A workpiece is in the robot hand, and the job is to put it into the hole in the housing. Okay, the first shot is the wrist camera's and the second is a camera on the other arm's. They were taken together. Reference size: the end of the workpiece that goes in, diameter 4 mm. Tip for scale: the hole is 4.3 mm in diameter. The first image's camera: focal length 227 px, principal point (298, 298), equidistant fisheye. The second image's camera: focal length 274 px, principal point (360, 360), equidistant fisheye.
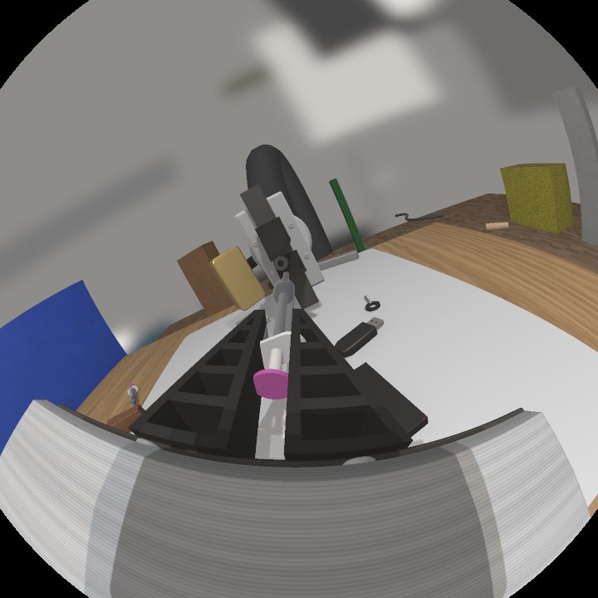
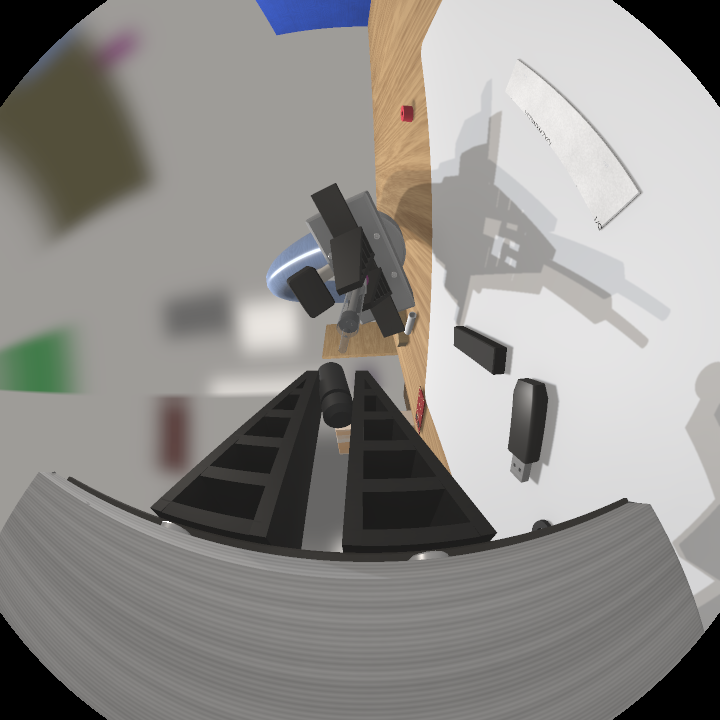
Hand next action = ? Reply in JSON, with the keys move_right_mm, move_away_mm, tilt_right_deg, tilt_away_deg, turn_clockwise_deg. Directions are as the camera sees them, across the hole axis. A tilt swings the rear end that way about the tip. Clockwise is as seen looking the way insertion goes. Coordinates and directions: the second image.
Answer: {"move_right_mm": -6.9, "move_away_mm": -3.0, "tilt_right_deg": -18, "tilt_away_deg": 6, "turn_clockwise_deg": 0}
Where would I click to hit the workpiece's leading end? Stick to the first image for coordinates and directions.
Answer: (286, 274)
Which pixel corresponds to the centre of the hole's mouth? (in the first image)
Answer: (280, 263)
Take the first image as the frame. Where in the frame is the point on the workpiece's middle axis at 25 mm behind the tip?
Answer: (283, 294)
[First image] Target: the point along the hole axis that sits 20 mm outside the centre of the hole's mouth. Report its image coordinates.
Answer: (278, 264)
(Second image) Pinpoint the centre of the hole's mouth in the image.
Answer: (330, 373)
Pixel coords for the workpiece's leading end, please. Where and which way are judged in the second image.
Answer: (342, 350)
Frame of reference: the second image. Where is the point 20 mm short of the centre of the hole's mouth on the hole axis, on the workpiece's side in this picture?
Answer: (325, 348)
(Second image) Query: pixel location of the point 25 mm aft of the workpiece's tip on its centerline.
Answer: (349, 321)
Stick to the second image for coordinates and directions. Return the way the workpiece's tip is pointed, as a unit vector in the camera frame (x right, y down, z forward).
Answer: [-0.08, 0.62, -0.78]
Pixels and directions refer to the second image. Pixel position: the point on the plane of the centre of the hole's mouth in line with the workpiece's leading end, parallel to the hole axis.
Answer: (350, 375)
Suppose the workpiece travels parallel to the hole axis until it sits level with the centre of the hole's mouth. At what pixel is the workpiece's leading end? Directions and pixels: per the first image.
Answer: (287, 271)
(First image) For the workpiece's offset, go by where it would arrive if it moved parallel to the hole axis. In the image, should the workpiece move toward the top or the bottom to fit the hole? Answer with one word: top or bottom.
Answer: top
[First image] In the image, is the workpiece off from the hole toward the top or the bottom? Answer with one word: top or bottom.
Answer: bottom
